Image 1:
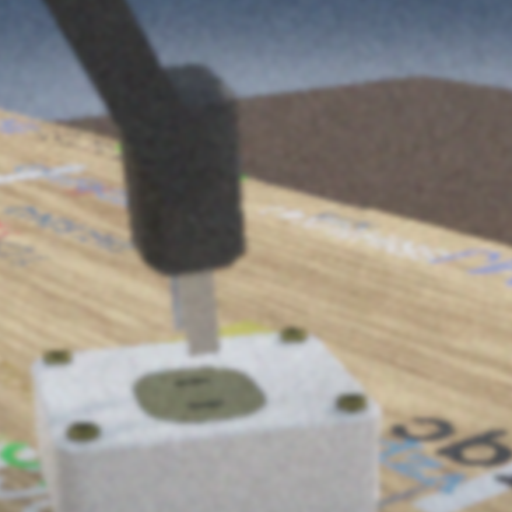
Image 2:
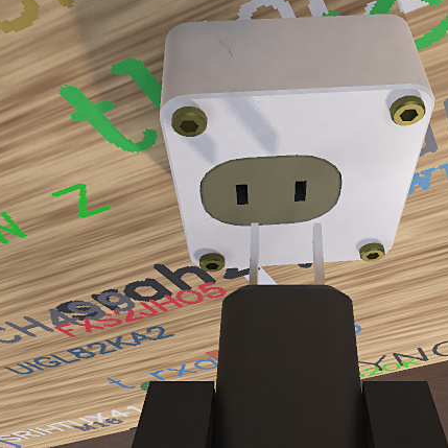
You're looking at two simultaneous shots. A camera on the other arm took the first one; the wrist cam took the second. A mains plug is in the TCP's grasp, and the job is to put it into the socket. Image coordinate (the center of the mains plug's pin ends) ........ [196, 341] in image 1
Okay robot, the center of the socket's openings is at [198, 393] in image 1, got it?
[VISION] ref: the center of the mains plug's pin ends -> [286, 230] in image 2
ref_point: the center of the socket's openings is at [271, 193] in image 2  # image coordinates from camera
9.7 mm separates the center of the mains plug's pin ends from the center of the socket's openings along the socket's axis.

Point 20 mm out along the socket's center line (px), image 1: [194, 293]
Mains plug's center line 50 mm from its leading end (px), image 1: [172, 78]
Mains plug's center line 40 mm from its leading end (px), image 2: [288, 432]
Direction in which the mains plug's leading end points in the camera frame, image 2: [0.00, -0.72, 0.69]
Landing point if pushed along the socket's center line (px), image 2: [282, 193]
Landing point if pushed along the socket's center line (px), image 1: [198, 388]
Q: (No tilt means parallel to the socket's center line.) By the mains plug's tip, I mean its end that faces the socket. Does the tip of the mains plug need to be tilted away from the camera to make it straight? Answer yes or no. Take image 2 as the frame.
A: no
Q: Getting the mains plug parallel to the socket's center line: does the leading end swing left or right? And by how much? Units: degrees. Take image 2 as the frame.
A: Left, 4 deg
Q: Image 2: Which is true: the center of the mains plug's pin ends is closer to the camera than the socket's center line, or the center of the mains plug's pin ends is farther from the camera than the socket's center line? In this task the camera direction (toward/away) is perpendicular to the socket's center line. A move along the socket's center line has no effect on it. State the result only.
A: Farther
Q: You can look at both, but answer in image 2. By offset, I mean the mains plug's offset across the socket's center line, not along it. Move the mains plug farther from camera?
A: No
